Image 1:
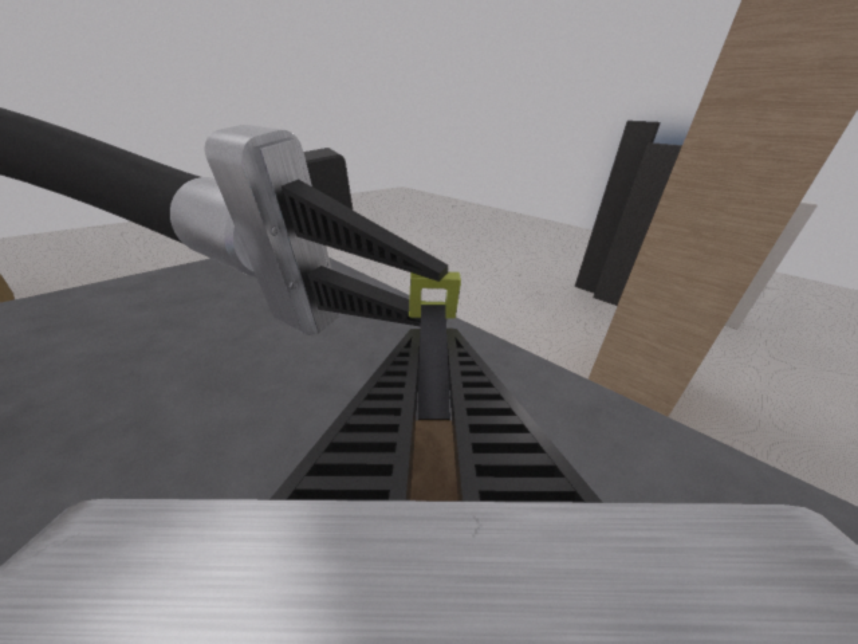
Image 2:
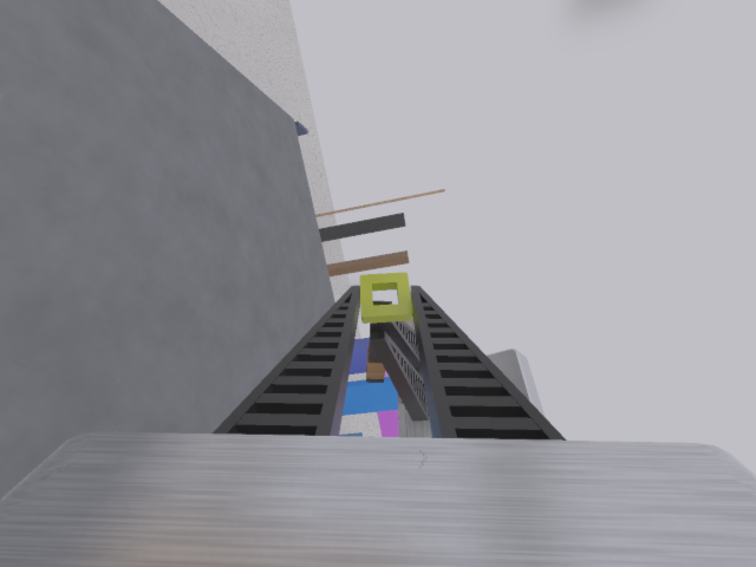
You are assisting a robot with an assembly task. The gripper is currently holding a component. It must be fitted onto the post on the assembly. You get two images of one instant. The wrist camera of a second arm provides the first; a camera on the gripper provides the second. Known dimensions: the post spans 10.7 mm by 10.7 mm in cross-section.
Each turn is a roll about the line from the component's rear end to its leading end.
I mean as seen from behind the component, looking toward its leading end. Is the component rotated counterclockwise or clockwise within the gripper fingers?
counterclockwise
